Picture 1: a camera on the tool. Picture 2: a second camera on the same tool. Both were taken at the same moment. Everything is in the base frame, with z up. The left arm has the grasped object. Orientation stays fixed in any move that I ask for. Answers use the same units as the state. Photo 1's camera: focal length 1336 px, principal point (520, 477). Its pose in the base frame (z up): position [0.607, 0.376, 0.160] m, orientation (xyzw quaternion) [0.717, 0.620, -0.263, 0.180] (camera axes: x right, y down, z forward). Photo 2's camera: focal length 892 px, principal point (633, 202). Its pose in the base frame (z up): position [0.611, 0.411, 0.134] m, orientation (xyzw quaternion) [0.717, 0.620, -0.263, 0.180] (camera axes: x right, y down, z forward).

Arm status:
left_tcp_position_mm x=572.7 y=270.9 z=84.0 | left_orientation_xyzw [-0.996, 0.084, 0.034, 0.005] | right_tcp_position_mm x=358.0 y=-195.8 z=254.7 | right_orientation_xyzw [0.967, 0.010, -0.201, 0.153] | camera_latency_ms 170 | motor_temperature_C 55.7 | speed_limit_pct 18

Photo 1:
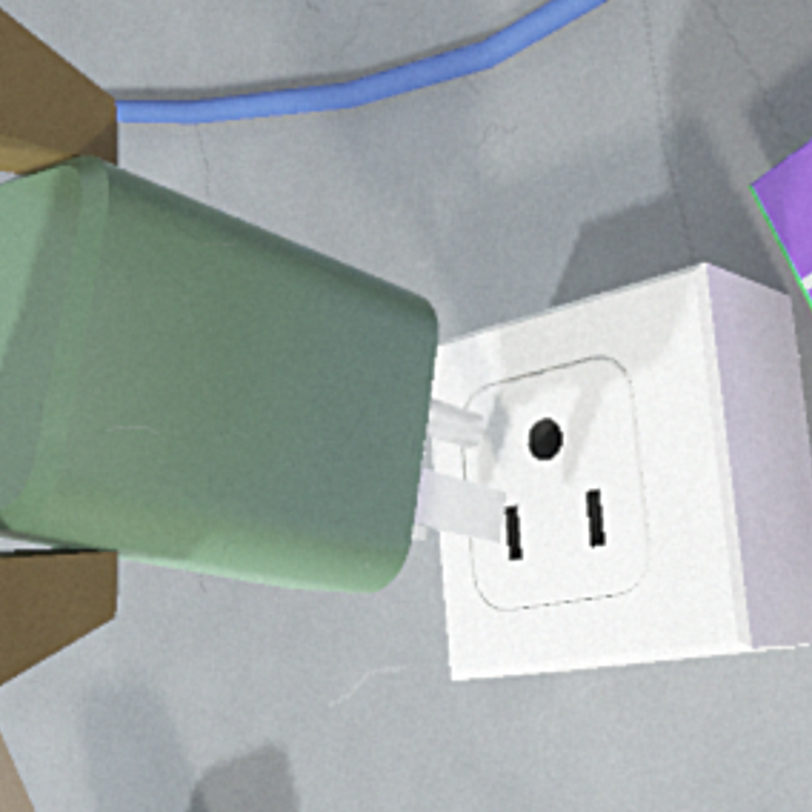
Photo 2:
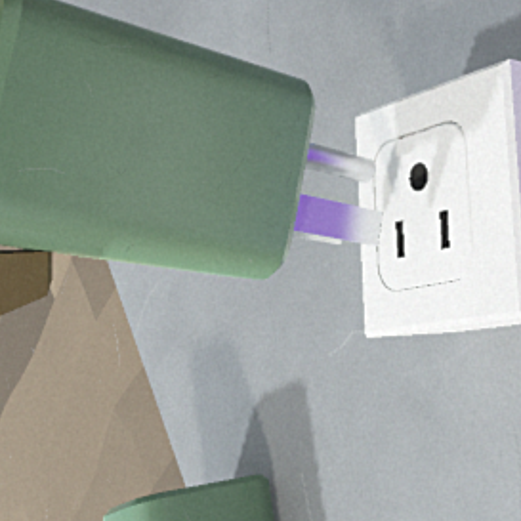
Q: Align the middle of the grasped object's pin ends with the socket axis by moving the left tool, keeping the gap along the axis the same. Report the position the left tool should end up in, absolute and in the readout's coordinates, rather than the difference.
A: x=574.6 y=278.4 z=84.0
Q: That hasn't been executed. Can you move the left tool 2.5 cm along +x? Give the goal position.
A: x=597.7 y=270.9 z=84.0
